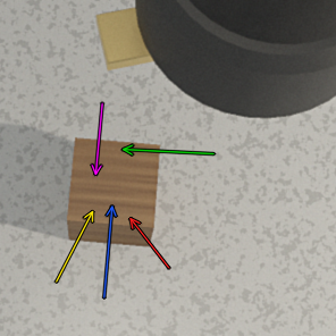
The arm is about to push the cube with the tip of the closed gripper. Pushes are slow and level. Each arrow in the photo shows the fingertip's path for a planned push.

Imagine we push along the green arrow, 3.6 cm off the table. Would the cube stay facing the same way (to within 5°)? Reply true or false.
false
